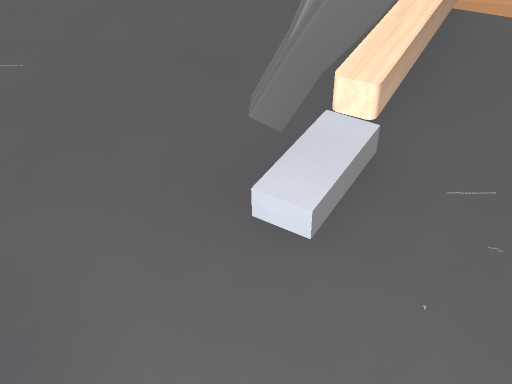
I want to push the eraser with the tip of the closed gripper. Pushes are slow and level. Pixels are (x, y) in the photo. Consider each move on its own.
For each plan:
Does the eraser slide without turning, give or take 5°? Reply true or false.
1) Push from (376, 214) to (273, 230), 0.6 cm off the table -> false
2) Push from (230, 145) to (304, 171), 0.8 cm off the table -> false
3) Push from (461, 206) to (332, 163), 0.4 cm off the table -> false
